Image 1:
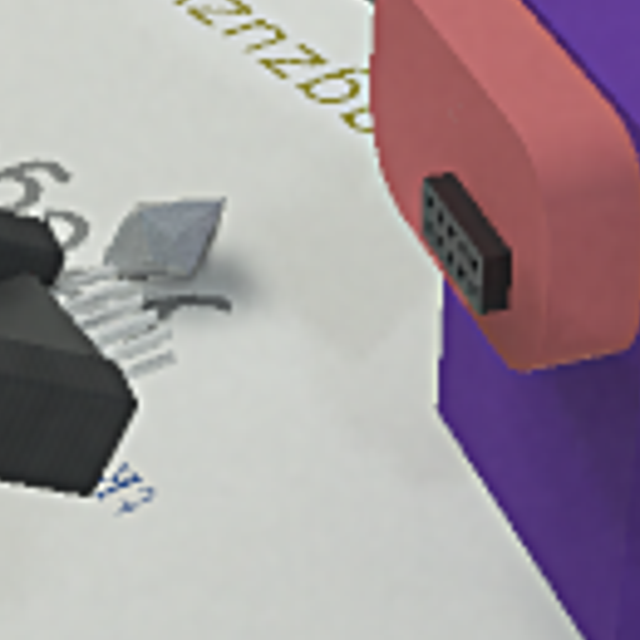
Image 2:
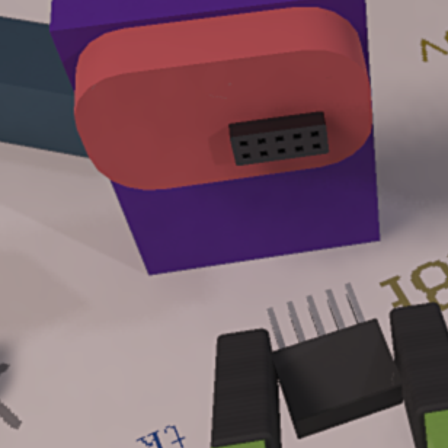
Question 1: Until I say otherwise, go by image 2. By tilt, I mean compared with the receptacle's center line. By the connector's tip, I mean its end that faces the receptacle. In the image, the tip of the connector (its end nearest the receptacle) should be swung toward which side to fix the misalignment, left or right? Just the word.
right
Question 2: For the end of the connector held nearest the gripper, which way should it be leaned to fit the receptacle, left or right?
left
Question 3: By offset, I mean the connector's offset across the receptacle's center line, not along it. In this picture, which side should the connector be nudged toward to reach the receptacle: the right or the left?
It should be nudged toward the left.
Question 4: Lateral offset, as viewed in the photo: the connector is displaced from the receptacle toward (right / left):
Right
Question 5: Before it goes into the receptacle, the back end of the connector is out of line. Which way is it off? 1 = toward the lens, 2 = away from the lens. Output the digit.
2
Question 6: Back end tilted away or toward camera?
away
